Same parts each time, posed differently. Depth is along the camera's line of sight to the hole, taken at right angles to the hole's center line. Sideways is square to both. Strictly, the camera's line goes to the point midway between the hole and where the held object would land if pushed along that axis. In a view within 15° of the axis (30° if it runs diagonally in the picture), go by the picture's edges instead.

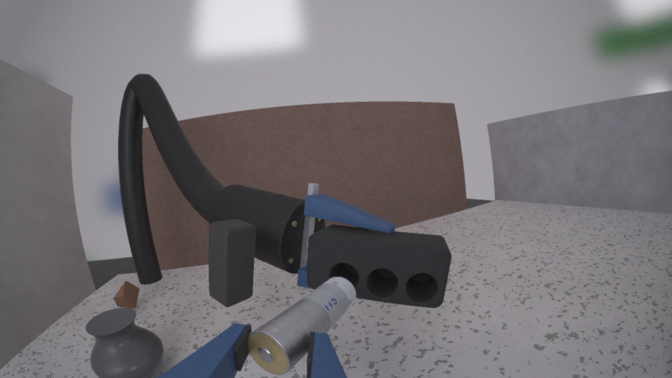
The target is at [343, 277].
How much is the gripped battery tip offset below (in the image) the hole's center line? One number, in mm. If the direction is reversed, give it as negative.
-1.6

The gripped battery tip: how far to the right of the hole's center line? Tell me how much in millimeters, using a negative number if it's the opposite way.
6.2

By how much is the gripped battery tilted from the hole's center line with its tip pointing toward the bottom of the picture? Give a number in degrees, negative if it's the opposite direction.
1
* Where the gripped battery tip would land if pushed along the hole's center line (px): [352, 276]
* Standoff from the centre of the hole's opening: 29.2 mm

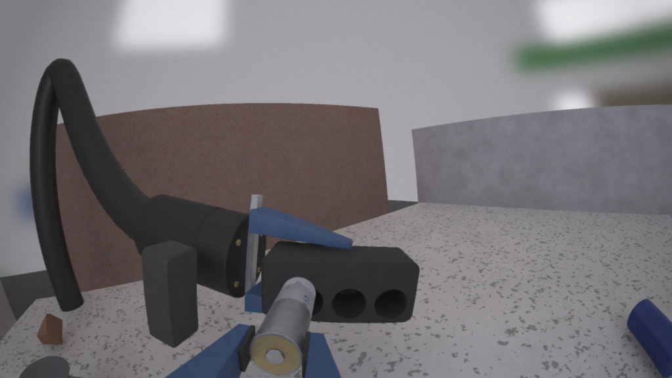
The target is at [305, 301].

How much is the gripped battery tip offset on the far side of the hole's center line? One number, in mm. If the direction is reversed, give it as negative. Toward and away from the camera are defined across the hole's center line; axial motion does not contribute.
-5.9

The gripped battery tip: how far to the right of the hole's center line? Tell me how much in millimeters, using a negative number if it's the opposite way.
-5.6

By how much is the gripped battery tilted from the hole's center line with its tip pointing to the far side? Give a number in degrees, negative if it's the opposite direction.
3
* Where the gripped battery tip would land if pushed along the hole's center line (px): [299, 292]
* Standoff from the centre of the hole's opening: 0.8 mm

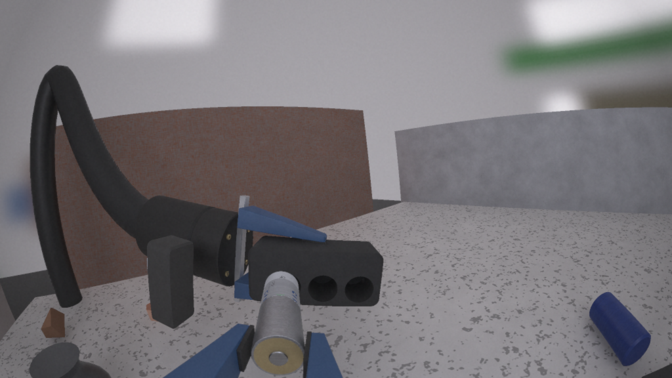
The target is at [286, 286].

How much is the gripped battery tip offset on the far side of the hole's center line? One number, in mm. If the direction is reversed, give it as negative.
-12.8
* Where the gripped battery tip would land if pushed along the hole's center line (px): [286, 270]
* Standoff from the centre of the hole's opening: 29.8 mm

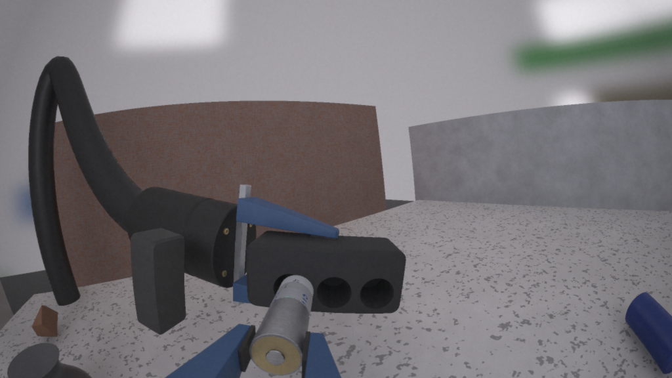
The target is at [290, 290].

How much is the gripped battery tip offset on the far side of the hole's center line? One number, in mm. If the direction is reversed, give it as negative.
-1.8

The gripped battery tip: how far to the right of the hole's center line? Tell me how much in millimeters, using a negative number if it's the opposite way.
3.9

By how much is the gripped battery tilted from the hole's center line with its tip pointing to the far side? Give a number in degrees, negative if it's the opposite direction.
2
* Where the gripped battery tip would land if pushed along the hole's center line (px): [297, 289]
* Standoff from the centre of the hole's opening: 1.5 mm

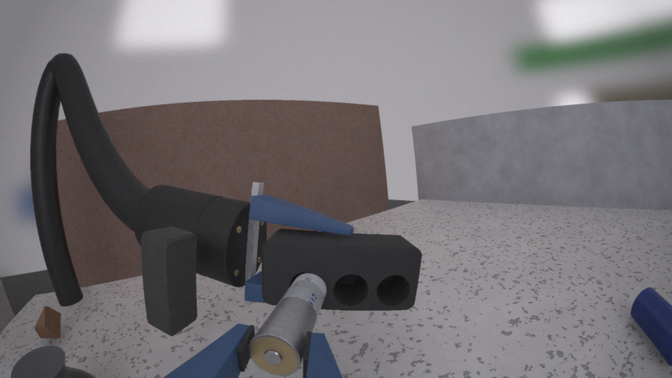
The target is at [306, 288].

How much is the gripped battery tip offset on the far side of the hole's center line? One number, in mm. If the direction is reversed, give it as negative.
-0.7

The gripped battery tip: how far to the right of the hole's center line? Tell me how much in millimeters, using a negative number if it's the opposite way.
1.7
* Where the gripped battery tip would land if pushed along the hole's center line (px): [309, 287]
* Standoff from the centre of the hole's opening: 1.4 mm

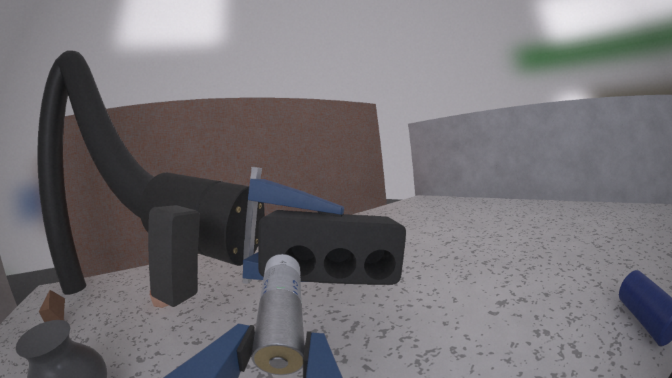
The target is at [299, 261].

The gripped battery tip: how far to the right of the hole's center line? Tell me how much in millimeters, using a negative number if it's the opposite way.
-7.7

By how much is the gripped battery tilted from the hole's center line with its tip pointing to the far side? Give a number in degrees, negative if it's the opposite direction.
-9
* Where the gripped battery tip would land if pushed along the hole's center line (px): [287, 259]
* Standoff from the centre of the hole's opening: 19.5 mm

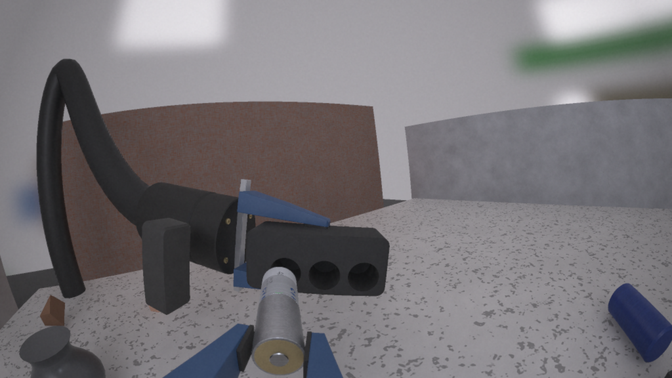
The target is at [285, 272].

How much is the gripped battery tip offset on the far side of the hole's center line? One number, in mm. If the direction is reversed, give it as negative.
-1.7

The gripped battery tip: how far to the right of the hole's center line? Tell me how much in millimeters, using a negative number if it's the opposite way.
-0.8
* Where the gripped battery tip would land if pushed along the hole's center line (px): [285, 270]
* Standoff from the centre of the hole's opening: 22.2 mm

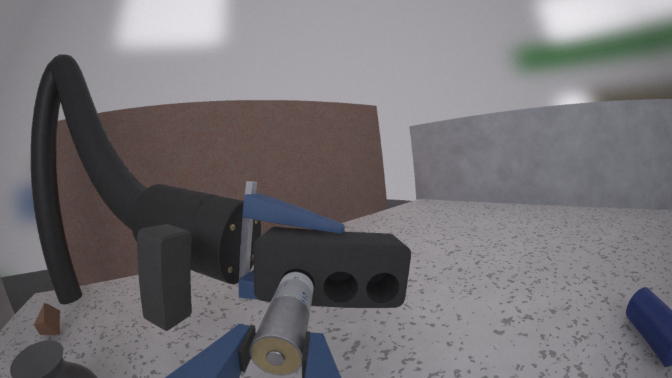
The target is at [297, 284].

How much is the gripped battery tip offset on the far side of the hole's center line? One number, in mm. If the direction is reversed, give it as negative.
0.0

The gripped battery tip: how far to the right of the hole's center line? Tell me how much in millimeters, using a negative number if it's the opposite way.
0.0

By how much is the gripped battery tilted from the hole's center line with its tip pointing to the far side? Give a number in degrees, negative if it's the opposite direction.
0
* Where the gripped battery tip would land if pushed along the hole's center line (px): [297, 284]
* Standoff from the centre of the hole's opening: 4.1 mm
